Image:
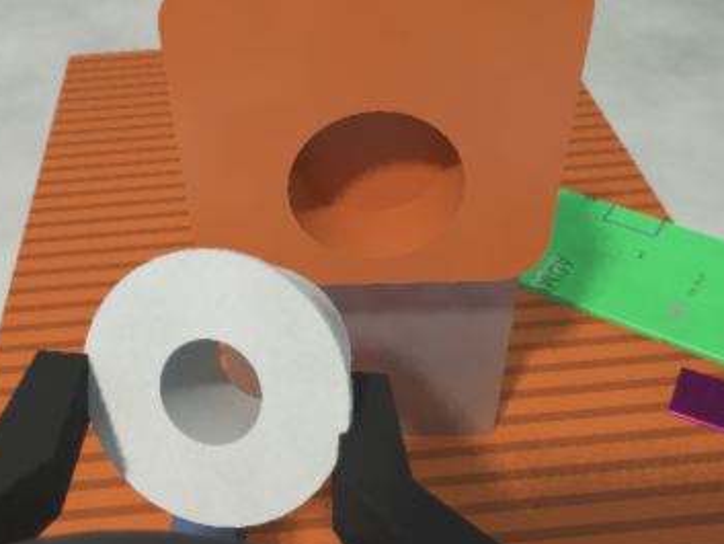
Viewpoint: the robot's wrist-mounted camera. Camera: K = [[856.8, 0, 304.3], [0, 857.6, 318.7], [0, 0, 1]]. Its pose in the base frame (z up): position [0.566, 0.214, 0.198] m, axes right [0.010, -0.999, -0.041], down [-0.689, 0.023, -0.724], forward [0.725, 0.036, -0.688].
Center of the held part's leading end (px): (263, 354)
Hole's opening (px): (375, 190)
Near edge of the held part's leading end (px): (275, 266)
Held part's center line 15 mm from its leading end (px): (232, 376)
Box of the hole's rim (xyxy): [287, 111, 465, 258]
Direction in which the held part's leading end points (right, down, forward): [0.29, -0.20, 0.94]
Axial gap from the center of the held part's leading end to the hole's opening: 3.50 cm
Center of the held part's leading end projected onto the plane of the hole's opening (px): (270, 231)
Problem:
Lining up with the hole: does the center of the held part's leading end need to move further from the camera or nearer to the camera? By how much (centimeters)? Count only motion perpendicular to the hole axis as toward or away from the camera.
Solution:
Nearer, 1.00 cm
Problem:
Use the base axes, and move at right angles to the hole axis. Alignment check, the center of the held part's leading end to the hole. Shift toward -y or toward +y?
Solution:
-y
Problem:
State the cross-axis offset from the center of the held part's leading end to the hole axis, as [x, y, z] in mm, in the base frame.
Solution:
[0.0, -21.4, 9.6]
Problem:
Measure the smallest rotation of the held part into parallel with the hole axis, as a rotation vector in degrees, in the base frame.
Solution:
[0, -31, 16]
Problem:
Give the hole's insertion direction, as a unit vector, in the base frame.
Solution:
[1.00, 0.00, 0.00]
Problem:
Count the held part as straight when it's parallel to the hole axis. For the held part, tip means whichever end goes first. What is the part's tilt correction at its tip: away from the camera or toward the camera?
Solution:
The tip needs 32° toward the camera.
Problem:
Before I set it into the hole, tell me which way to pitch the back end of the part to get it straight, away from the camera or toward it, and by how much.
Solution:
Away from the camera by 32°
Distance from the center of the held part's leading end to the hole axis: 2.34 cm
